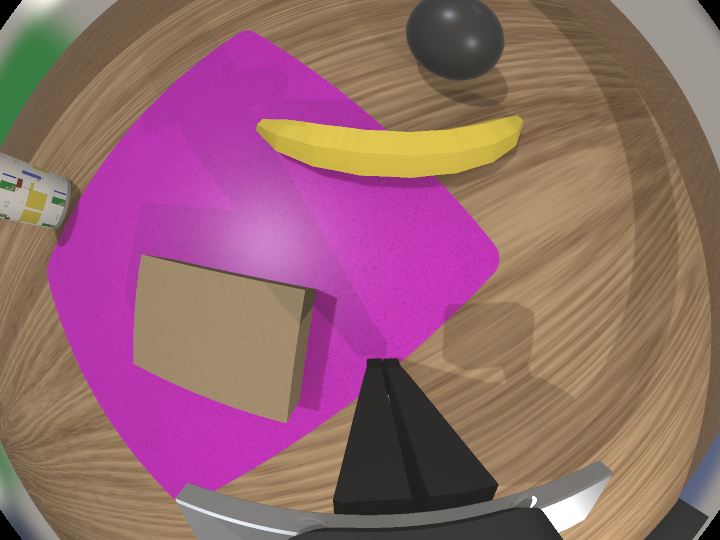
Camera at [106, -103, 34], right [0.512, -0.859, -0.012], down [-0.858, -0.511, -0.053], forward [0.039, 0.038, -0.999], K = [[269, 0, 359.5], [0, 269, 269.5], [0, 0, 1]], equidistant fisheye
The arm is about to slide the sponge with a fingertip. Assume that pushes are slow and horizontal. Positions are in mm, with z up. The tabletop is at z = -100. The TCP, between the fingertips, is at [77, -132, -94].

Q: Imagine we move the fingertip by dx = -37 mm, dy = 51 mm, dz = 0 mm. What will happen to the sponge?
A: It slides, and turns clockwise by about 15° (seen from above).
